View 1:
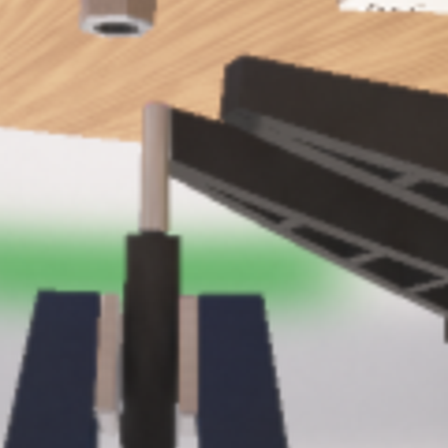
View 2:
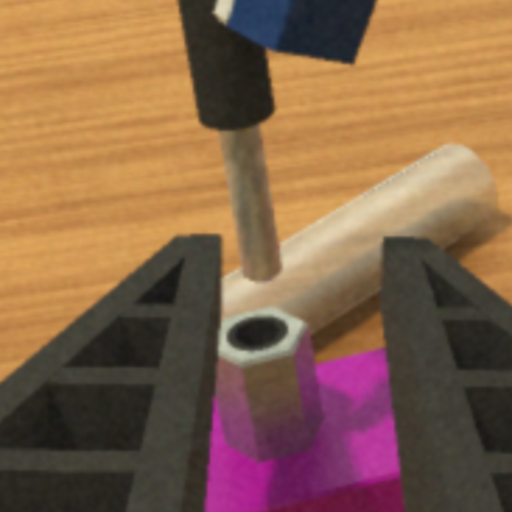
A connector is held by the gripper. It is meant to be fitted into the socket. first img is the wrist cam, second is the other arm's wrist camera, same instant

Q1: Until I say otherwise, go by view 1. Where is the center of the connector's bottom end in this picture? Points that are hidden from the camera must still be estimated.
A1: (157, 104)

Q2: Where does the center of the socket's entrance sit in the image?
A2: (116, 28)

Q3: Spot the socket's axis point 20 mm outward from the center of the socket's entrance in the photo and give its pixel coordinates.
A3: (113, 172)

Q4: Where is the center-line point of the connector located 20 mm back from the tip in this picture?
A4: (153, 250)

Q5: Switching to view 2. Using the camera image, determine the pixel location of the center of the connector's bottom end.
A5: (263, 275)

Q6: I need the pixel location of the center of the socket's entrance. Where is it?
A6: (257, 333)

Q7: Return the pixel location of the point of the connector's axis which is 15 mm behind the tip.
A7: (241, 141)

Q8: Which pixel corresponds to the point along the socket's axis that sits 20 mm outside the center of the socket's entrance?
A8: (228, 168)

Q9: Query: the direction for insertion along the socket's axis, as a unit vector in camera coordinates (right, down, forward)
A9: [0.12, 0.86, 0.50]

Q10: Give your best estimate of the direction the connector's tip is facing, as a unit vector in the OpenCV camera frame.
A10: [0.11, 0.87, 0.48]

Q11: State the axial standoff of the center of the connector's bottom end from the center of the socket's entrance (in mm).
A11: 10.4 mm

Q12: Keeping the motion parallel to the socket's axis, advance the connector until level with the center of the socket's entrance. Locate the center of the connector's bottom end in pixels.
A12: (277, 360)

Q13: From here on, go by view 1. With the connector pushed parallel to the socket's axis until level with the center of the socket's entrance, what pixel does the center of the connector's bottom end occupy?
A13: (158, 31)

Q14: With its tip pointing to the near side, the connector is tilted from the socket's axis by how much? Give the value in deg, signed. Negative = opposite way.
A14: -1

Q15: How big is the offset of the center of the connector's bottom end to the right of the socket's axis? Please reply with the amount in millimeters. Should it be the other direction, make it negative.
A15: +5.8

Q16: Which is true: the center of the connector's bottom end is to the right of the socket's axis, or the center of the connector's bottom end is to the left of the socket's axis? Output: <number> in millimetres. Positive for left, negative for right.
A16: -5.8

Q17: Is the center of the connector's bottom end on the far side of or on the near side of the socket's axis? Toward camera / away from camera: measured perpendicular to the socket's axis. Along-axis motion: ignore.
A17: far side

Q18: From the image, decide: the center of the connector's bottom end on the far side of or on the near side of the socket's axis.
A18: far side

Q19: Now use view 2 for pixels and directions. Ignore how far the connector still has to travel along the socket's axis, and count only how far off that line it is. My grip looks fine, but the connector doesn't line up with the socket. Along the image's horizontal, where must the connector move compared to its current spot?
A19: To the left of it.
